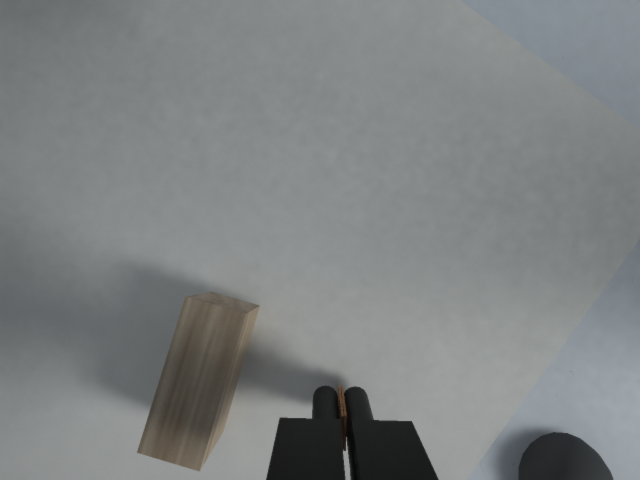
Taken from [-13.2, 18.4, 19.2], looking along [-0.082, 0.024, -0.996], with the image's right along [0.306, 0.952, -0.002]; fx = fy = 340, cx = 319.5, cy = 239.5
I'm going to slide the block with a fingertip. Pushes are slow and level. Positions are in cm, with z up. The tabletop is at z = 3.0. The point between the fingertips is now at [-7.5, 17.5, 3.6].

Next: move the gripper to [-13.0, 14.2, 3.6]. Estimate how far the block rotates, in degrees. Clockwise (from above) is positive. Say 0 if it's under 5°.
-35

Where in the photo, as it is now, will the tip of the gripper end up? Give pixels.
[234, 303]
